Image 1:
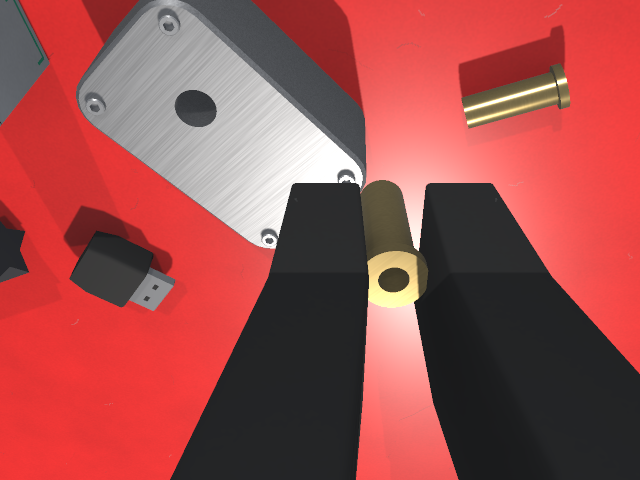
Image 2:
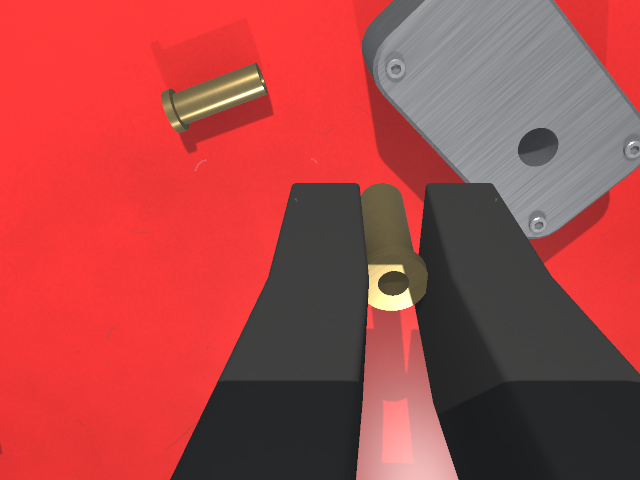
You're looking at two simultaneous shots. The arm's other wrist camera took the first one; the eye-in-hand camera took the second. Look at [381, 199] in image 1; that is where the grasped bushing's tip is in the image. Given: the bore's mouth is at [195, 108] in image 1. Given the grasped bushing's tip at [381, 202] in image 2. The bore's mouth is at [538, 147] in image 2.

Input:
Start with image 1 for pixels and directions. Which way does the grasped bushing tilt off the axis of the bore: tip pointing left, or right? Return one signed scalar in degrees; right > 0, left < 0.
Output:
-1
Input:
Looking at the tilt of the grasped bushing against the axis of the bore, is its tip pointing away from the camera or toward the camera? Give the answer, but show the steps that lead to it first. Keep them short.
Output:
Tip at [381, 199]
20 mm back along its center line: [391, 268]
If it were straight, that would be at [385, 280]
The difference has a component of 12.8 px toward the camera
At about 5.03 px/mm, that's 12.8 / 5.03 = 2.5 mm
Its rear end leans asin(2.5 / 20) = 7° that way, so its tip points away from the camera
=> away
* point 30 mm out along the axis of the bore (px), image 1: [163, 196]
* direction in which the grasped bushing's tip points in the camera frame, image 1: [0.00, -0.56, 0.83]
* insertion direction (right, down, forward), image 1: [0.04, -0.66, 0.75]
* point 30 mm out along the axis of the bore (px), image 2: [596, 203]
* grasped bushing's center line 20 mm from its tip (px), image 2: [391, 271]
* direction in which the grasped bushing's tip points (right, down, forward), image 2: [0.00, -0.56, 0.83]
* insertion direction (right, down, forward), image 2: [-0.04, -0.45, 0.89]
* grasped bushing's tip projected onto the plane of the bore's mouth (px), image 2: [364, 147]
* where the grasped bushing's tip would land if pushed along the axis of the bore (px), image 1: [376, 114]
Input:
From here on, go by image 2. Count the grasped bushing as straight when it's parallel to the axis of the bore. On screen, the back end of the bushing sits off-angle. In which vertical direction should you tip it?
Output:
Up
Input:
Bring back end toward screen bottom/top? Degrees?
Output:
Toward screen top, 7°
